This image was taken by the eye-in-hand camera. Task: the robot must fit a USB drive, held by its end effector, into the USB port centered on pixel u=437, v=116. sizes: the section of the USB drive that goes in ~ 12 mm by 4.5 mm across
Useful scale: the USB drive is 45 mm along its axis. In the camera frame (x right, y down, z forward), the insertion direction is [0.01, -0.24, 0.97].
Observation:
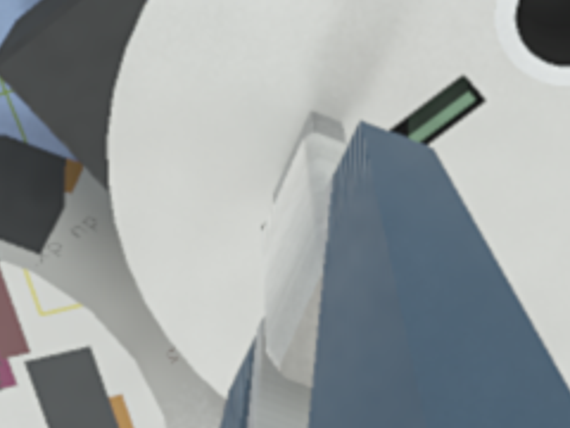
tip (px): (307,159)
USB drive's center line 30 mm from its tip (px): (321,263)
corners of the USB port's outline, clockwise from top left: (386,131), (463,73), (487,100), (410,158)
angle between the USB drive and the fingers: 9 deg
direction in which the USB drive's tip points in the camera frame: [-0.10, -0.14, 0.99]
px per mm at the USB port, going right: 8.1
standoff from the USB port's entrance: 1.0 mm
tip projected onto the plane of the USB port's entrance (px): (308,155)
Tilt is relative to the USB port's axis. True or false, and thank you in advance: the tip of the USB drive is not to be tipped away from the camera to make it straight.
True
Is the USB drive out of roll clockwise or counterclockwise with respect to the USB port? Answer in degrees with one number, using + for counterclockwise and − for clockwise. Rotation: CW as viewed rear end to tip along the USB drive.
26
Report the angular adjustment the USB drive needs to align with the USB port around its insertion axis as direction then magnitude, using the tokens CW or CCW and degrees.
CW 26
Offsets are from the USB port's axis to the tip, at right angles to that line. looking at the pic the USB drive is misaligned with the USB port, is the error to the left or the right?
to the left
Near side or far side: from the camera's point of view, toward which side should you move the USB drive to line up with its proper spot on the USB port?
Near side
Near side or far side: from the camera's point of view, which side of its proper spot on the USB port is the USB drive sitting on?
Far side
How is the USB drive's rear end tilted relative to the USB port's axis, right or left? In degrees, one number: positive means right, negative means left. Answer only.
6
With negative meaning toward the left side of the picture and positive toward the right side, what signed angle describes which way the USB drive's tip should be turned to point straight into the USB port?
+6°
